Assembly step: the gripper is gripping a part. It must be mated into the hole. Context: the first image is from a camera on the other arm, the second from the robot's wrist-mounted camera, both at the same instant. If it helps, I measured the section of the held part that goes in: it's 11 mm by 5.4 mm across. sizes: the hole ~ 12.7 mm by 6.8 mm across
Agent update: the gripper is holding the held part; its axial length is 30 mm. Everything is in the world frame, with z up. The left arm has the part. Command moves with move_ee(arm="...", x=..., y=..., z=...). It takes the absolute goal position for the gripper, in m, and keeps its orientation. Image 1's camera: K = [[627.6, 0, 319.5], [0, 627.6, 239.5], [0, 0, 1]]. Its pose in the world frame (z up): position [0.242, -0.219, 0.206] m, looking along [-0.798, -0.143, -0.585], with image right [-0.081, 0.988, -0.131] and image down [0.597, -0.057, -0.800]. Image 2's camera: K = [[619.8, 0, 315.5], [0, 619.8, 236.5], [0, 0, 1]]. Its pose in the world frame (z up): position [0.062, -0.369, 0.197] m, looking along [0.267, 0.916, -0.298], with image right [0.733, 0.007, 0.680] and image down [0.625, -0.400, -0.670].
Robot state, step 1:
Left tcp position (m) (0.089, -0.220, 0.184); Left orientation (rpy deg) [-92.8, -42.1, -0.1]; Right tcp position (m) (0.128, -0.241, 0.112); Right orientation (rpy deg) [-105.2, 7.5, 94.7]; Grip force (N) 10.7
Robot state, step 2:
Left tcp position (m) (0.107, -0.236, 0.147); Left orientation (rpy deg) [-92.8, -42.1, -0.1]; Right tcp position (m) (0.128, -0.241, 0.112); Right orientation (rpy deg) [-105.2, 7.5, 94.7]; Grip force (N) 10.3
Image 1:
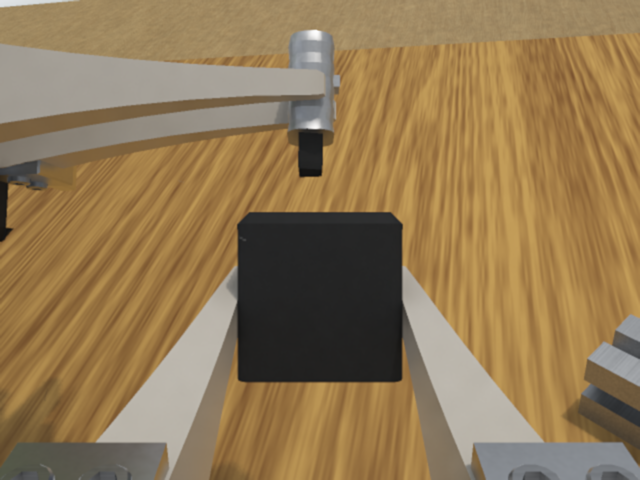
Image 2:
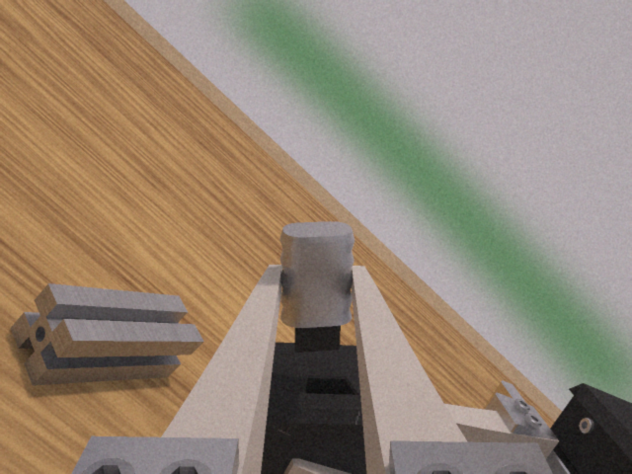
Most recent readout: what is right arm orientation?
[-105.2, 7.5, 94.7]

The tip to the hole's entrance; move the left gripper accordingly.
move_ee(arm="left", x=0.116, y=-0.239, z=0.142)
